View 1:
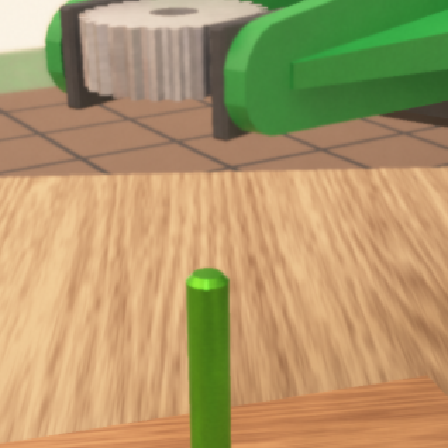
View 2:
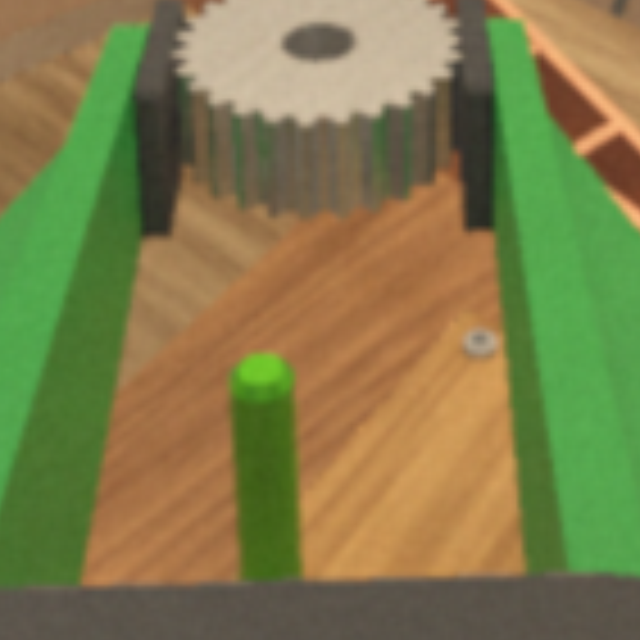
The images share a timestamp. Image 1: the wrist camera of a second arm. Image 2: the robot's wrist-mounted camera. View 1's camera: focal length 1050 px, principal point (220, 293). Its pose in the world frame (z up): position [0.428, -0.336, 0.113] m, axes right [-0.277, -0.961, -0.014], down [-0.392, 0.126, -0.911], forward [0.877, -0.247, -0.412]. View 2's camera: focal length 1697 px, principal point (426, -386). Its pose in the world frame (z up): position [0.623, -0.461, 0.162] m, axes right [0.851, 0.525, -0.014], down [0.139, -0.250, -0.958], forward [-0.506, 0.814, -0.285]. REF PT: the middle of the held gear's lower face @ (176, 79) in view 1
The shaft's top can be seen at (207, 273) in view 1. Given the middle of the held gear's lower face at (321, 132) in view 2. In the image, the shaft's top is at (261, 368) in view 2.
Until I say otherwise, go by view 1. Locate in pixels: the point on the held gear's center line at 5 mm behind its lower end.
(175, 38)
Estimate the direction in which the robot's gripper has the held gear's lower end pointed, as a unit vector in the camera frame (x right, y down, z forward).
[0.03, 0.91, 0.41]
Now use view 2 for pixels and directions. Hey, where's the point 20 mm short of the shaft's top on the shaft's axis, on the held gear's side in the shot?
(250, 163)
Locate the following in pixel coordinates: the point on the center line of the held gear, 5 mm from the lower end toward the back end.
(319, 77)
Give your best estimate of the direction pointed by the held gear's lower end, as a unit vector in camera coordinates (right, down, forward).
[0.00, 0.96, 0.28]
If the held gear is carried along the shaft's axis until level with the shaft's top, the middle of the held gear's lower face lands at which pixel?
(330, 380)
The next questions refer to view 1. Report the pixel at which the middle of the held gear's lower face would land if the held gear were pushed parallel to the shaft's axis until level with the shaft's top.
(182, 258)
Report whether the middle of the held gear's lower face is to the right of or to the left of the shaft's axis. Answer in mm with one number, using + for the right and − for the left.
-3
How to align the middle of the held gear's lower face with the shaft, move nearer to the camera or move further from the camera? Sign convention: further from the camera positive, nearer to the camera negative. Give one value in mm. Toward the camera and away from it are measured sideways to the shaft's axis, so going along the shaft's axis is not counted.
-5
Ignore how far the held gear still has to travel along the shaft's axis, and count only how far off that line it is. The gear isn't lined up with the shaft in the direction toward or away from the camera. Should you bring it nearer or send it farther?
Nearer
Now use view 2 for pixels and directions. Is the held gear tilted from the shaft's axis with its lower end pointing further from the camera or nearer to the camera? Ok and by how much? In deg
0 degrees
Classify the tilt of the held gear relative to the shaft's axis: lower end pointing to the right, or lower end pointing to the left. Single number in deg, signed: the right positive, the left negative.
-1
